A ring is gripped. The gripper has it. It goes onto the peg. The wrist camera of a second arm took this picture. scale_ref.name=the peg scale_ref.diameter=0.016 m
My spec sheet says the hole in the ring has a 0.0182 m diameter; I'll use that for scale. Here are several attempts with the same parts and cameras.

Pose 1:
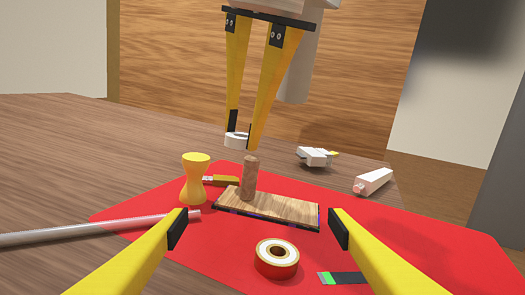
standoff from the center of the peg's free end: 0.8 mm

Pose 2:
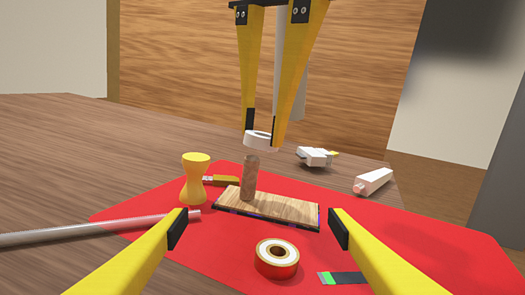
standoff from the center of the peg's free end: 11.1 mm

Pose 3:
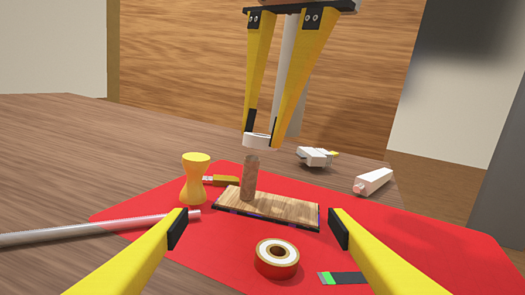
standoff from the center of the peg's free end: 9.6 mm

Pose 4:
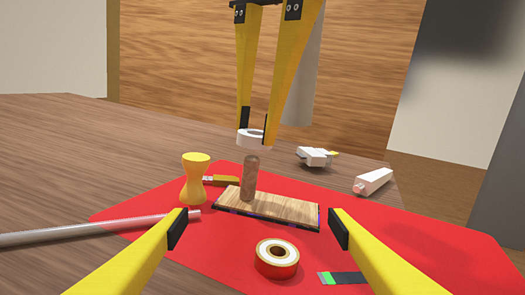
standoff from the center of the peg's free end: 12.2 mm

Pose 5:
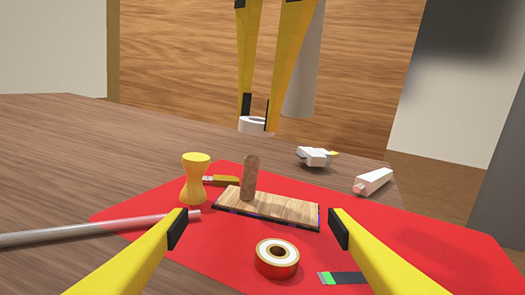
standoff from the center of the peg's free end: 25.2 mm
